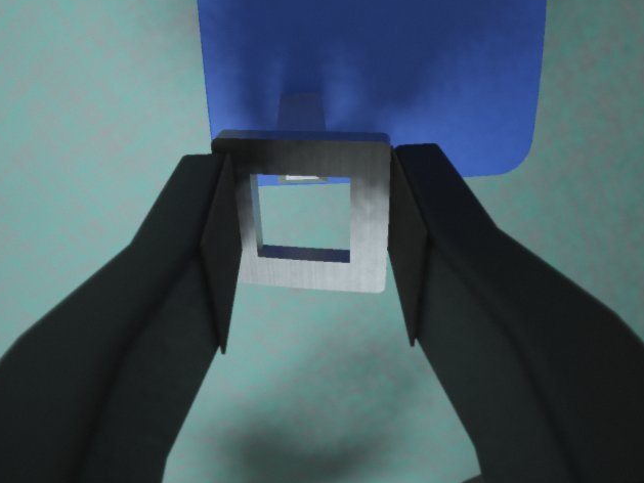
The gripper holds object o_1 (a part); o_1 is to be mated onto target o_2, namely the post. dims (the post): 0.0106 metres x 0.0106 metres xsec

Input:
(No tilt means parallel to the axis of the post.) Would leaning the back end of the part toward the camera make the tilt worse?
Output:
Yes
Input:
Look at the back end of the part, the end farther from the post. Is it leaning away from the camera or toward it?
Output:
Toward it
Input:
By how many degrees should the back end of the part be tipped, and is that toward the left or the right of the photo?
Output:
10.4°, toward the right.
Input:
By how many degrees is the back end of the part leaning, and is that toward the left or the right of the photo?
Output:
10.4°, toward the left.
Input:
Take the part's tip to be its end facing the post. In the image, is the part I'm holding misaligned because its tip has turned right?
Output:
Yes
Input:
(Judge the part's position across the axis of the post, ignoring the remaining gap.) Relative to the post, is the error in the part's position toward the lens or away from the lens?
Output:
Away from the lens
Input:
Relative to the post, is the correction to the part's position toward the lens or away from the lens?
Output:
Toward the lens
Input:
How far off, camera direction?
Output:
7.4 mm too far from the camera.
